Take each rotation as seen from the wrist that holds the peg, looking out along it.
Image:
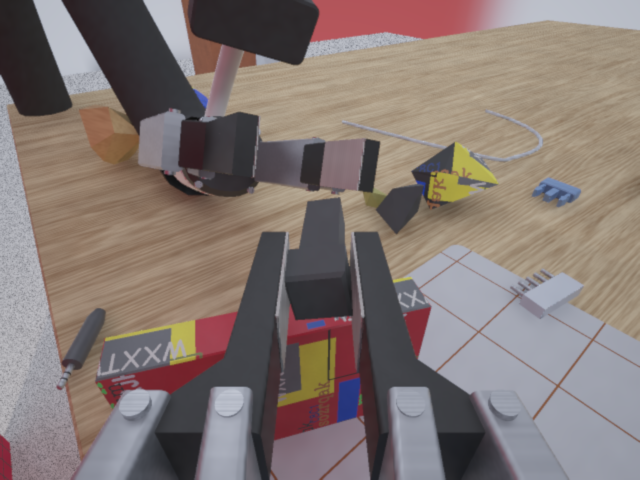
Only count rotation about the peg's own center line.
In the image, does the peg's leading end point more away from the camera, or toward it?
away
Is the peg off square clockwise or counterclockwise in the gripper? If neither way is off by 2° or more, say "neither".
counterclockwise
